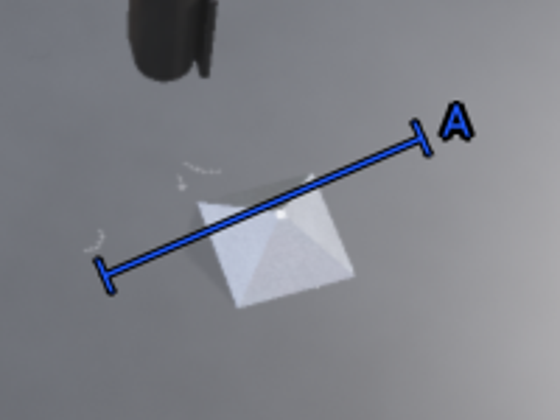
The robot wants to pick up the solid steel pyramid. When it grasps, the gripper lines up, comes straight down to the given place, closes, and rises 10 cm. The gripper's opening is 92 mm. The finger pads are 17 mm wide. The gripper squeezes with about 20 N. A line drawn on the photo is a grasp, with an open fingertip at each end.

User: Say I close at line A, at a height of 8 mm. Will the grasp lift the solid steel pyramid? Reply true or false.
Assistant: false
